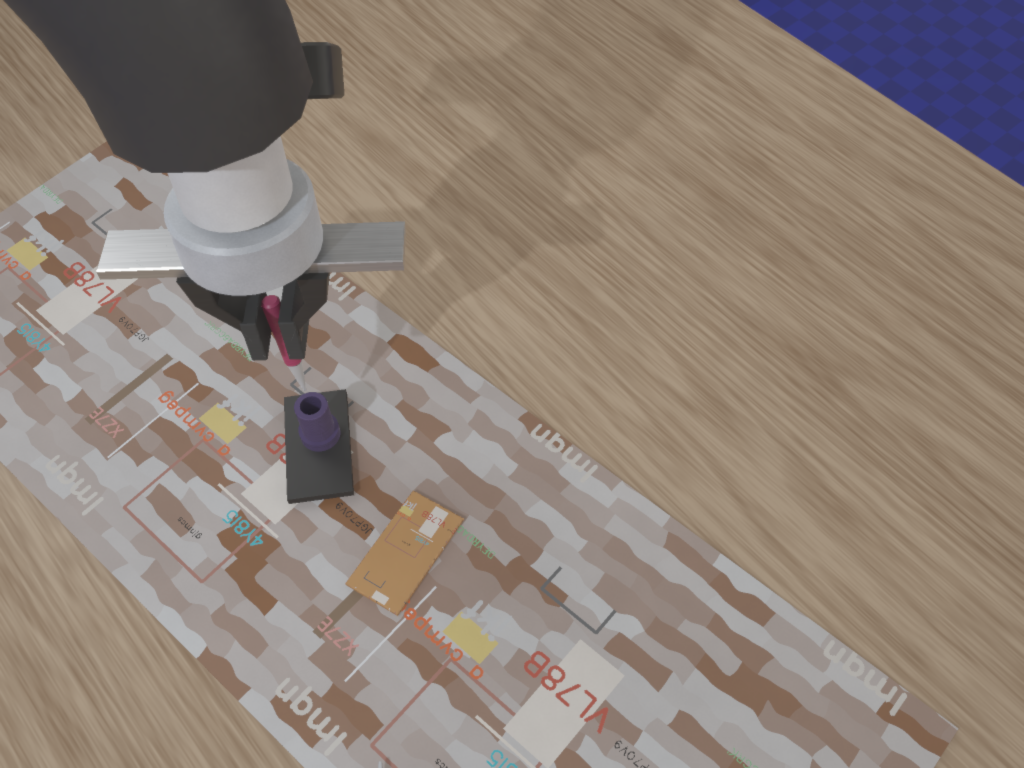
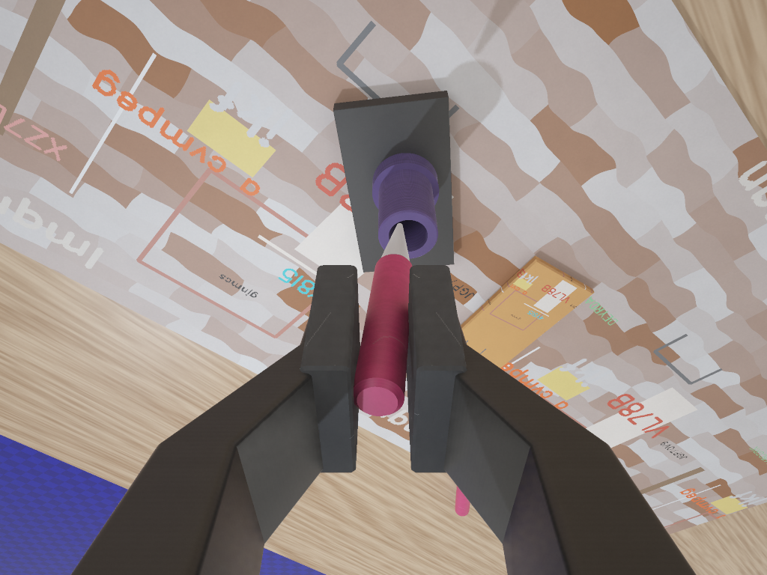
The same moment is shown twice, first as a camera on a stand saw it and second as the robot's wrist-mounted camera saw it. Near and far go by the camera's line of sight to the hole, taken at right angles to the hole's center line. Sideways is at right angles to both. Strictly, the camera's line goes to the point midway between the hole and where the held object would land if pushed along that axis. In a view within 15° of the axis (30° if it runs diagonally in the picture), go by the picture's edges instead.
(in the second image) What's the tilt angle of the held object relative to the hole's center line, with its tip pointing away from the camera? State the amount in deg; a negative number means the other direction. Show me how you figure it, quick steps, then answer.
Tip at [399, 225]
50 mm back along its center line: [383, 351]
If it were straight, that would be at [405, 379]
The difference has a component of 25.9 px toward the camera
At about 3.5 px/mm, that's 25.9 / 3.5 = 7.4 mm
Its back end leans asin(7.4 / 50) = 9° that way, so its tip points away from the camera
So: +9
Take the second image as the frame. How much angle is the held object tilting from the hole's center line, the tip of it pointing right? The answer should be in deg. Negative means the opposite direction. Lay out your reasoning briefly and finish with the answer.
Tip at [399, 225]
50 mm back along its center line: [383, 351]
If it were straight, that would be at [405, 379]
The difference has a component of 19.9 px left
At about 5.43 px/mm, that's 19.9 / 5.43 = 3.7 mm
Its back end leans asin(3.7 / 50) = 4° that way, so its tip points right
So: +4
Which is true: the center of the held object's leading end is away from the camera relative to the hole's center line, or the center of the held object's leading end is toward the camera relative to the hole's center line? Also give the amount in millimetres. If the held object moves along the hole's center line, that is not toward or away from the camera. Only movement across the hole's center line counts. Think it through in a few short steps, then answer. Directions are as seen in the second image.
The second image: tip at [399, 225], hole at [408, 236]
The first image: tip at [304, 389], hole at [310, 405]
Let g be the gap along the axis, d the offset away from the second image's camera, and s the offset to the right in the second image
s ≈ -2.1 mm
In the second image it looks -2.8 mm out along the axis: 0.59 g + 0.81 d + 0.01 s = -2.8
In the first image it looks 8.2 mm out along the axis: 0.55 g - 0.8 d - 0.23 s = 8.2
Solving: g = 4.4 mm, d = -6.6 mm
So: Toward, 6.6 mm
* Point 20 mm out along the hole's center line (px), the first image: [303, 383]
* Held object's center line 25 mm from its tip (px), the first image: [291, 355]
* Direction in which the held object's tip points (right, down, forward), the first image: [0.10, 0.65, 0.76]
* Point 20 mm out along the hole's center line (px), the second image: [410, 284]
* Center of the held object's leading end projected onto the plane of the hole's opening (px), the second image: [399, 216]
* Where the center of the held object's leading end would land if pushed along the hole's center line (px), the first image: [306, 394]
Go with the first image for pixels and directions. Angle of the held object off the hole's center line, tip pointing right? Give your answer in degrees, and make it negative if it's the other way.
+2
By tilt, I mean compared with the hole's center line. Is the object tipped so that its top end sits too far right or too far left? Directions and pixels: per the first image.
left
